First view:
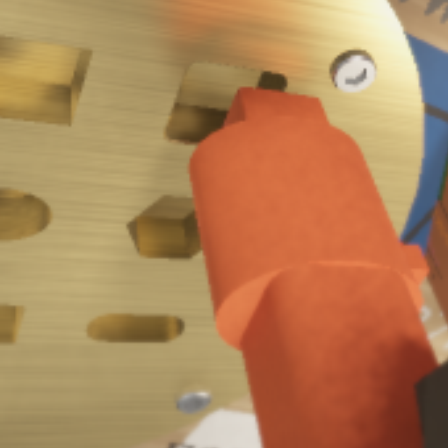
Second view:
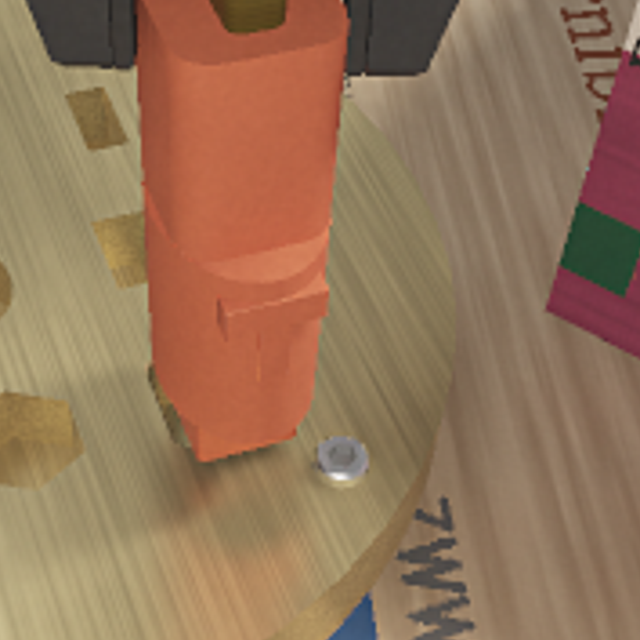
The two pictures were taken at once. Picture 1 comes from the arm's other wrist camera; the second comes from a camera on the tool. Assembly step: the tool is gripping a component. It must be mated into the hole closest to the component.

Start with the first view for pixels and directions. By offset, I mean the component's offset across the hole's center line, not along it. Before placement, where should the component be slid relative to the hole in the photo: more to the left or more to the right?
It should be slid more to the left.
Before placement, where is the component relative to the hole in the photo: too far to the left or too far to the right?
It's too far to the right.
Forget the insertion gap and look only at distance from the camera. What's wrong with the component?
Too far from the camera.
